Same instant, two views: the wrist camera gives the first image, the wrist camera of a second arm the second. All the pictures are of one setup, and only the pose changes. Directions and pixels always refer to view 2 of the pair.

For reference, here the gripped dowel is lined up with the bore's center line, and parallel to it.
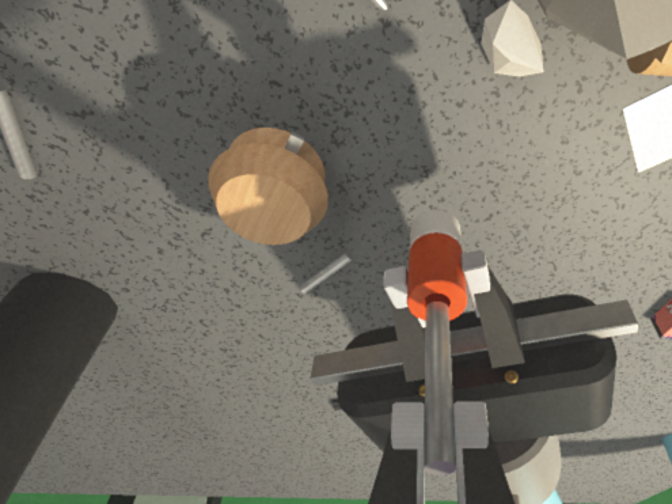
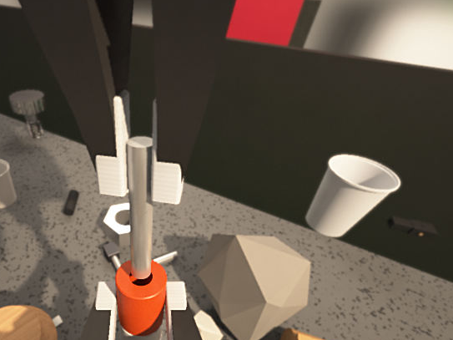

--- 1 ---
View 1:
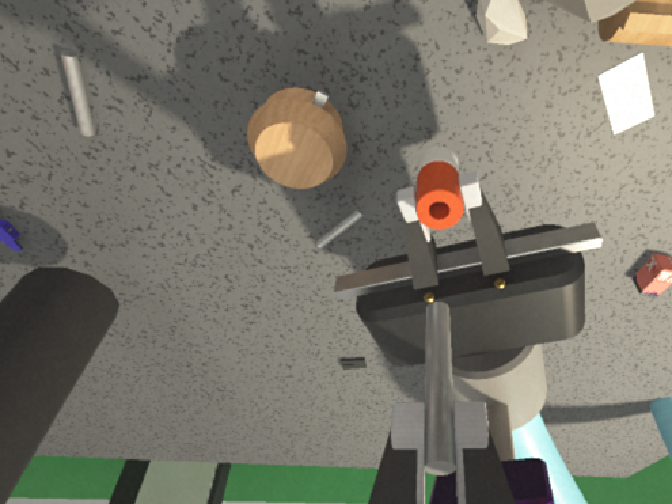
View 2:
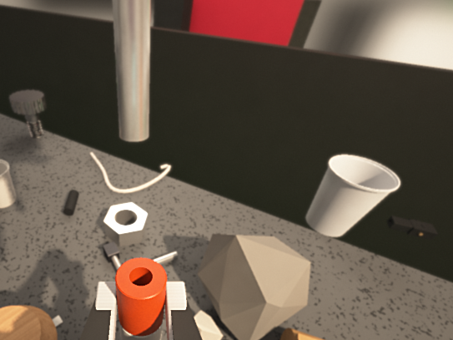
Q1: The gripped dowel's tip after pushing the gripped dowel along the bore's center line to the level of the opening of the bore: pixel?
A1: [136, 278]

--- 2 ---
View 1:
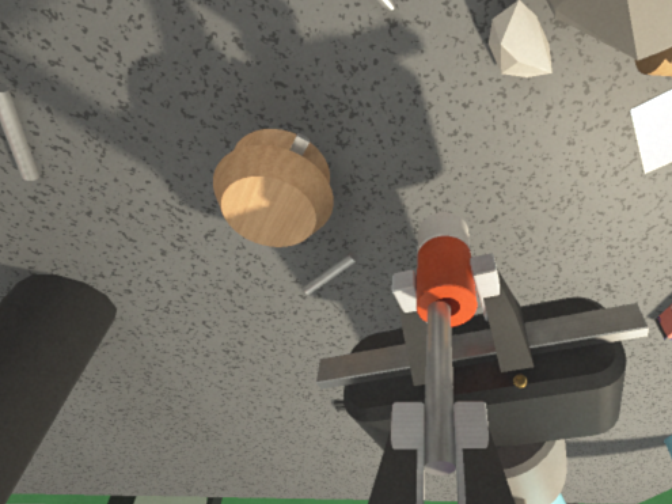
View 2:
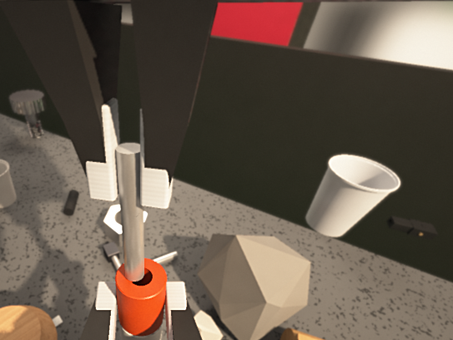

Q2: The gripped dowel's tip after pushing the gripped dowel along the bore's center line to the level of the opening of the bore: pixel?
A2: [134, 275]

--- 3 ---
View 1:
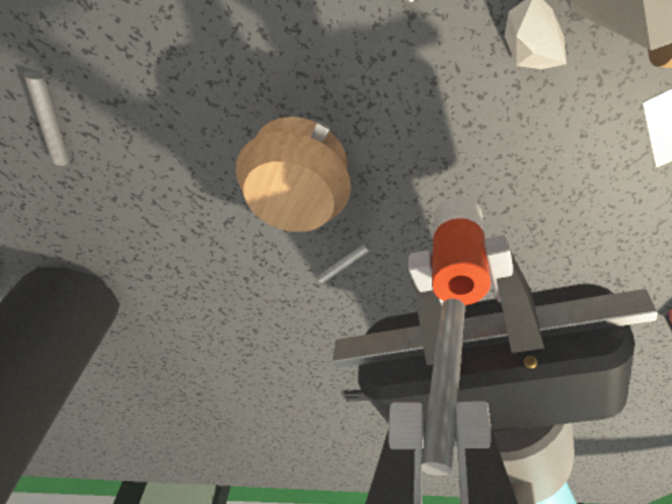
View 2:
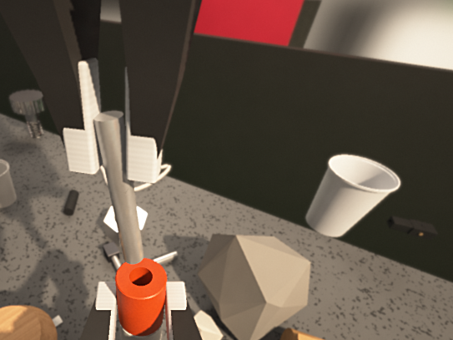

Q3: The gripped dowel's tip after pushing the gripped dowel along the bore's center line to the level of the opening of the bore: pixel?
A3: [134, 274]

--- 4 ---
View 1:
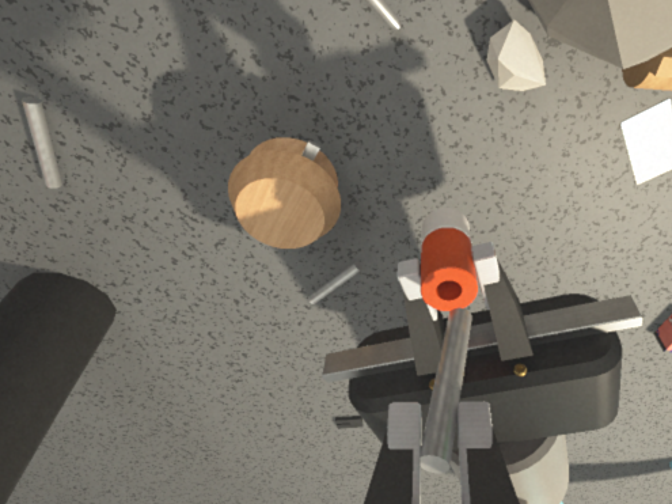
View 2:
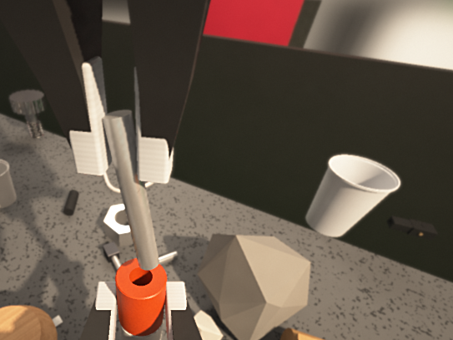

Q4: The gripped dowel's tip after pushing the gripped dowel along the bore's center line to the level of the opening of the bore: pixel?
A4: [148, 282]

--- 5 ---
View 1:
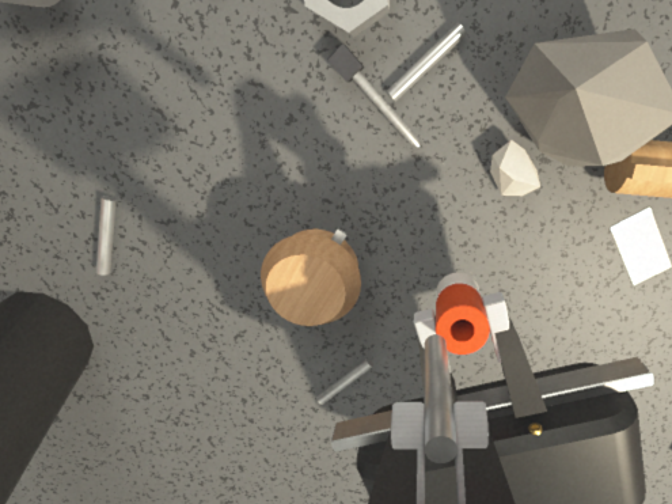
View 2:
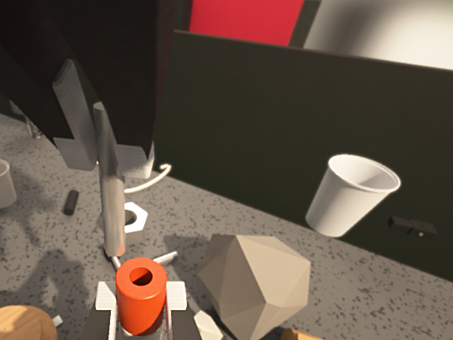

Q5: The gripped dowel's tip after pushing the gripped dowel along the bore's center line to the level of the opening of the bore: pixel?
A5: [117, 270]
